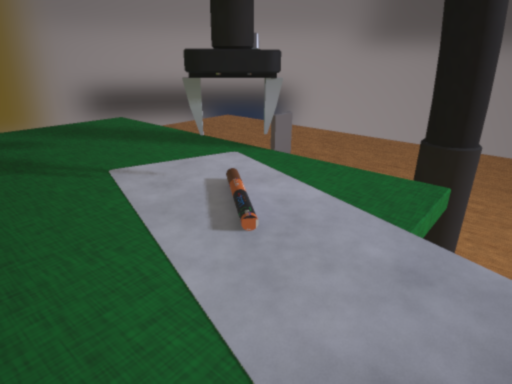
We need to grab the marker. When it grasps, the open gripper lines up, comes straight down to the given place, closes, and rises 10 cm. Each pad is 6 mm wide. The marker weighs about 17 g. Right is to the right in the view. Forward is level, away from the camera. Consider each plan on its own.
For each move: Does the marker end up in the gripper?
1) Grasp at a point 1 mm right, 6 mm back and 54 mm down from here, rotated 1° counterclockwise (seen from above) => Yes
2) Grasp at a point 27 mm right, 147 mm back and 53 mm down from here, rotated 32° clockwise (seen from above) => No
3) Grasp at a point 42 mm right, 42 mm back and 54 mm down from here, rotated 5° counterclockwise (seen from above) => No
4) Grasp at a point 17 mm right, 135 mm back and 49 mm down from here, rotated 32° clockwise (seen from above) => No
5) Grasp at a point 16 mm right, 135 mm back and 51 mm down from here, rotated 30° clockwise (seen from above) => No
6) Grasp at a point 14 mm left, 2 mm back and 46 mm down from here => No
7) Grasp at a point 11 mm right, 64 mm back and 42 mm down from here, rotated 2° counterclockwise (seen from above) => No
